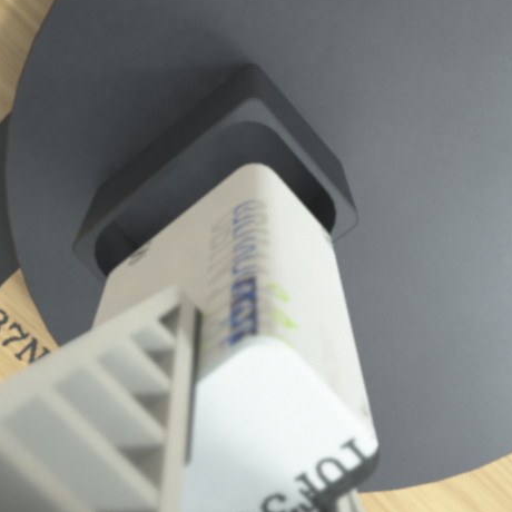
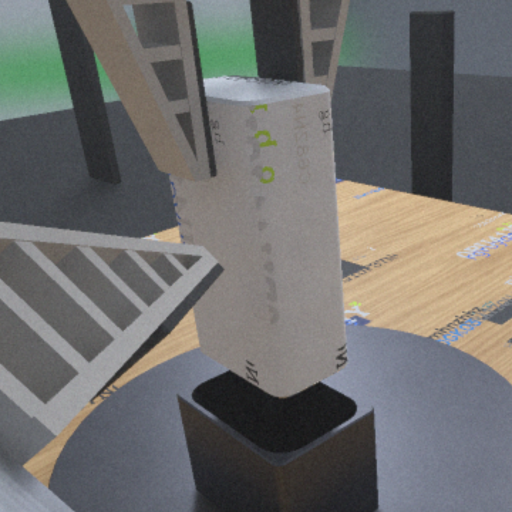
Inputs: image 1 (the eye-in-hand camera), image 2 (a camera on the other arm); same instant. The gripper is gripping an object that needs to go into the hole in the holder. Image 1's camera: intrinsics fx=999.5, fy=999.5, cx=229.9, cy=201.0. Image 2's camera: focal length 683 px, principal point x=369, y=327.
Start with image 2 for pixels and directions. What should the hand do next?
It's lined up and straight, so slide it straight in.
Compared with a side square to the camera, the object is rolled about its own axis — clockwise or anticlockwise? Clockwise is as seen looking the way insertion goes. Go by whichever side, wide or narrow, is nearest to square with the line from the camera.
anticlockwise
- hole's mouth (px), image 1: x=214, y=234
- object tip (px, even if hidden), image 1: x=218, y=265
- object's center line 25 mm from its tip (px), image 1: x=214, y=337
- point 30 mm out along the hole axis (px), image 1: x=208, y=311
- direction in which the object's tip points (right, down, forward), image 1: [0.01, -0.33, 0.94]
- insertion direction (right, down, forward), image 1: [0.01, -0.33, 0.94]
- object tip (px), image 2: x=272, y=357
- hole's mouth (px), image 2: x=272, y=400
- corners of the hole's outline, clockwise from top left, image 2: x=181, y=392, x=267, y=352, x=369, y=408, x=279, y=461
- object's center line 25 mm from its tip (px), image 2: x=259, y=255
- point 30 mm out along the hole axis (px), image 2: x=257, y=282
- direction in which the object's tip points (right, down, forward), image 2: [0.04, 0.89, 0.46]
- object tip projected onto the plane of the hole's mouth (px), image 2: x=277, y=397
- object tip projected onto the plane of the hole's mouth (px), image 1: x=220, y=240
